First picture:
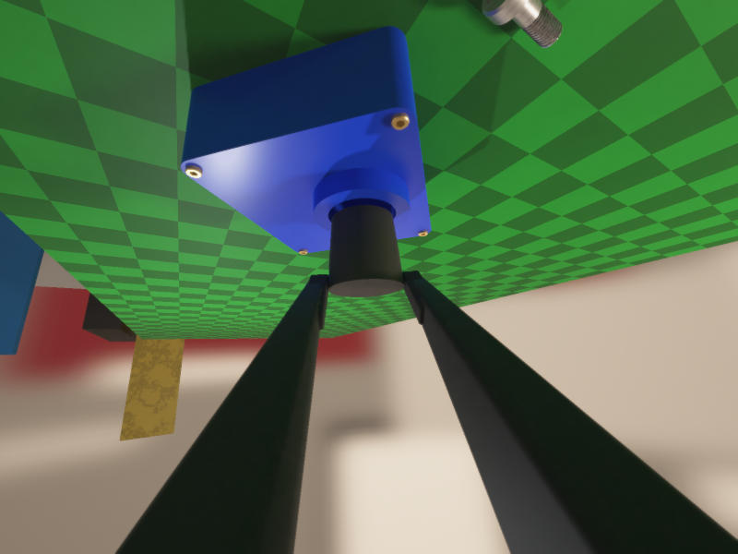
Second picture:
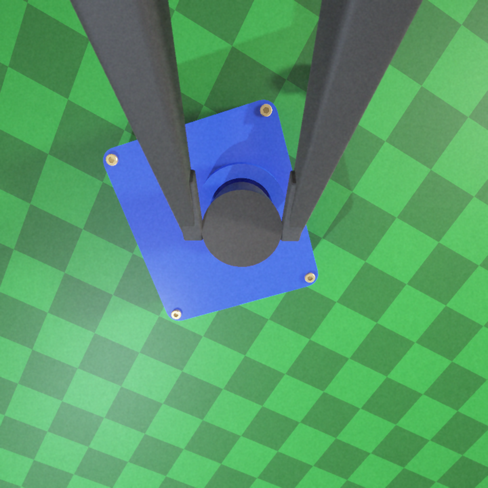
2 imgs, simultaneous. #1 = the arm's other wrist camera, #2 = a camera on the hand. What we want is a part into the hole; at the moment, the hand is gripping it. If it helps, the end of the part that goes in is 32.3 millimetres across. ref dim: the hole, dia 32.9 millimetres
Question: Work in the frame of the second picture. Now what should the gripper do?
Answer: It's lined up and straight, so push it straight in.
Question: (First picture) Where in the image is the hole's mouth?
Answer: [362, 216]
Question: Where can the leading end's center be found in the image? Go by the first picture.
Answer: [362, 220]
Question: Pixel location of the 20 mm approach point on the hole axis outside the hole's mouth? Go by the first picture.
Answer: [364, 254]
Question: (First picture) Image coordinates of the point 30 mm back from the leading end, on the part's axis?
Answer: [365, 280]
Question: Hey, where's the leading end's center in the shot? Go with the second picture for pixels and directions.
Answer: [241, 210]
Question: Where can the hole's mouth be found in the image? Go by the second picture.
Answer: [241, 209]
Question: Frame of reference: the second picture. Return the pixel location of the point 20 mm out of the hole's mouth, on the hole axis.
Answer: [241, 219]
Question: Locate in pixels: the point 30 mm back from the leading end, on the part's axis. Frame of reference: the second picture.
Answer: [241, 227]
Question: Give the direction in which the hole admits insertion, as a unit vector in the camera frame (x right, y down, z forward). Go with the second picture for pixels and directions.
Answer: [-0.01, -0.32, 0.95]
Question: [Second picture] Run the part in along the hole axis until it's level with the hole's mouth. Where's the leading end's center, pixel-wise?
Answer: [241, 209]
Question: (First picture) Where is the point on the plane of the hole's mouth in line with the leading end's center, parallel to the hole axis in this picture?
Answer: [362, 216]
